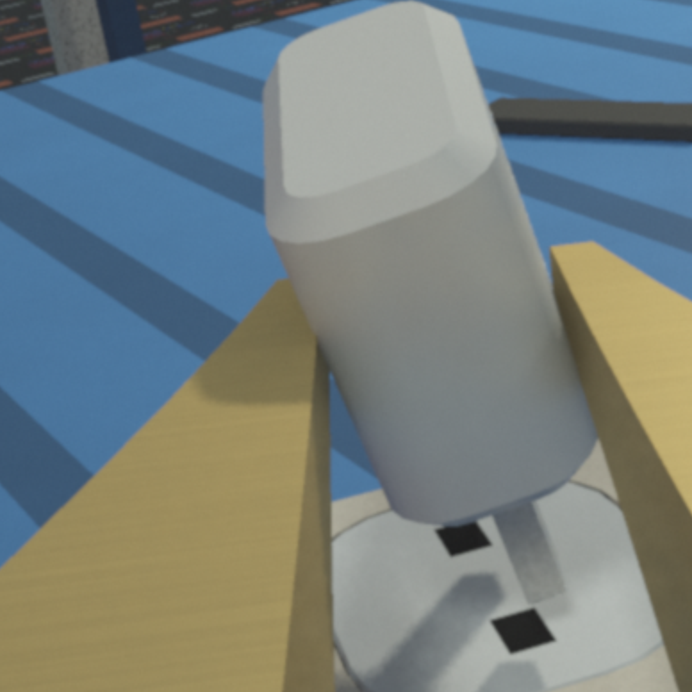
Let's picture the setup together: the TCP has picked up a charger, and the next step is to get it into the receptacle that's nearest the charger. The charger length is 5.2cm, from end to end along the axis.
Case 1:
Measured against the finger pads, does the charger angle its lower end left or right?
Right
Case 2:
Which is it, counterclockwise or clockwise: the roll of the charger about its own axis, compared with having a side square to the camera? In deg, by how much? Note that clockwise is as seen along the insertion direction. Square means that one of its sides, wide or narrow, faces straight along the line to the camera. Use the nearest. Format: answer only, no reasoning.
Clockwise, 5°
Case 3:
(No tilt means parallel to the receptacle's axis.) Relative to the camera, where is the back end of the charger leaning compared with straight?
Toward the camera
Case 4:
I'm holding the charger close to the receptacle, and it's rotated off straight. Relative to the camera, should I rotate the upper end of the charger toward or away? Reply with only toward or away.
away
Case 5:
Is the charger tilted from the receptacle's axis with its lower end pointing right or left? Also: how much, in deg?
Right, 11°
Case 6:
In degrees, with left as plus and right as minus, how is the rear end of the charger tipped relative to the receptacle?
+11°
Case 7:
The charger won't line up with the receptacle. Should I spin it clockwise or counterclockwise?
Spin it 12° counterclockwise.
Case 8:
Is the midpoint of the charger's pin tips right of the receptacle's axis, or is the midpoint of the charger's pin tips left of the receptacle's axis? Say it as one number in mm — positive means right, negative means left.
5.0
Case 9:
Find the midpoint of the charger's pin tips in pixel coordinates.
x=528, y=517
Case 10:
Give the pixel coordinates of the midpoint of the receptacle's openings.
x=491, y=581
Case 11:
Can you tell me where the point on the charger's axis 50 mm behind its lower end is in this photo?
x=365, y=104
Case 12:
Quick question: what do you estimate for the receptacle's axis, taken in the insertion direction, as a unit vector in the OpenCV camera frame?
[0.14, 0.93, 0.34]
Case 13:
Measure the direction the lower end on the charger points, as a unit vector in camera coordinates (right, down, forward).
[0.31, 0.83, 0.47]
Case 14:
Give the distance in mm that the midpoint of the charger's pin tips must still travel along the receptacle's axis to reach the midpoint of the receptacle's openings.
7.3 mm
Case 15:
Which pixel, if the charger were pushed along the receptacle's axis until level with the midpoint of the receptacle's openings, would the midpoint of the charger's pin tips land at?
x=537, y=577
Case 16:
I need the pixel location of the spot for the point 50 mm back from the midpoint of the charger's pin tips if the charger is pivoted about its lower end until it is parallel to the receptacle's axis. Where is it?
x=458, y=56
